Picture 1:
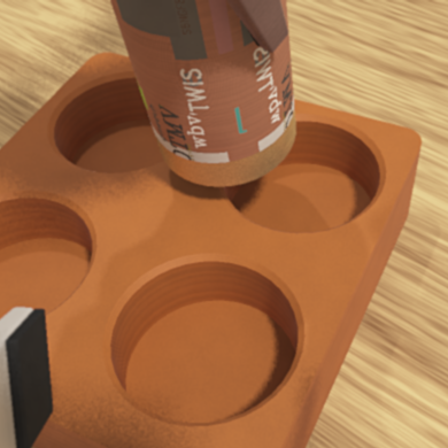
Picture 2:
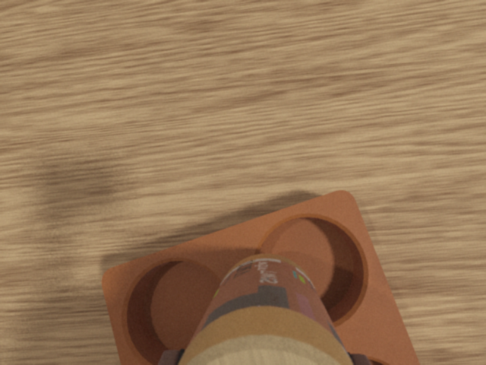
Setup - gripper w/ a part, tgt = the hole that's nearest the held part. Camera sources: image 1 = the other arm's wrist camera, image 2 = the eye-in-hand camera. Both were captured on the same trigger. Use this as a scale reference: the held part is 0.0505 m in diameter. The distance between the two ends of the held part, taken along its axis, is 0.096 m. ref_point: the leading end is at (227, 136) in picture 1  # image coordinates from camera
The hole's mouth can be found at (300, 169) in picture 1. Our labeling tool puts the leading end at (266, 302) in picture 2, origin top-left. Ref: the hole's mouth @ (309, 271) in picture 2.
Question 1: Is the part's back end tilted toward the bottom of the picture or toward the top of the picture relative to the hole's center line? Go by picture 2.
down
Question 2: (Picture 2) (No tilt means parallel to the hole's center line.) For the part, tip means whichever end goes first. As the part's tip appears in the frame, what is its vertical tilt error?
Tip tilted up
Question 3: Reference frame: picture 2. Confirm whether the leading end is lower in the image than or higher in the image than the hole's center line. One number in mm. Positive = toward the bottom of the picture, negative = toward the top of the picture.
14.1
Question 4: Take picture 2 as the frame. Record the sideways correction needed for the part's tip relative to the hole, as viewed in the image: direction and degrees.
Right, 1.5°
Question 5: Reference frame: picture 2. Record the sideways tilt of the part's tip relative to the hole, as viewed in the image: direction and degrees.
Left, 1.5°
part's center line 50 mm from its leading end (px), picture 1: (205, 23)
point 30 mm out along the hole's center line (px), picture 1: (300, 105)
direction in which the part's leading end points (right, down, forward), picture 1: [0.11, 0.53, 0.84]
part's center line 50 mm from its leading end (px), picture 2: (266, 351)
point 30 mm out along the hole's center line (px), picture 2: (316, 280)
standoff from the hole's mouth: 12.5 mm
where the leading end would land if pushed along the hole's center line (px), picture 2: (267, 297)
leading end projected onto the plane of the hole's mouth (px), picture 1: (230, 161)
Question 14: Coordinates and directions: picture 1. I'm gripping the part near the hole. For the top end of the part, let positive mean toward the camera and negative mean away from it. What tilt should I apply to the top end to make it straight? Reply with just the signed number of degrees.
-5.3
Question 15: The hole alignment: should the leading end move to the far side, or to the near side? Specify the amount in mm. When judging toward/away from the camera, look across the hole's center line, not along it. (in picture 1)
near side, 6.6 mm
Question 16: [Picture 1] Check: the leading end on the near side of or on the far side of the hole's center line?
far side
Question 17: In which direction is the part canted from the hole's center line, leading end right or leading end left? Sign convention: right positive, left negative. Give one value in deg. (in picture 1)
3.2
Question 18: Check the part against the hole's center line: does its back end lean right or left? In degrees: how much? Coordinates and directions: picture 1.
left, 3.2 degrees
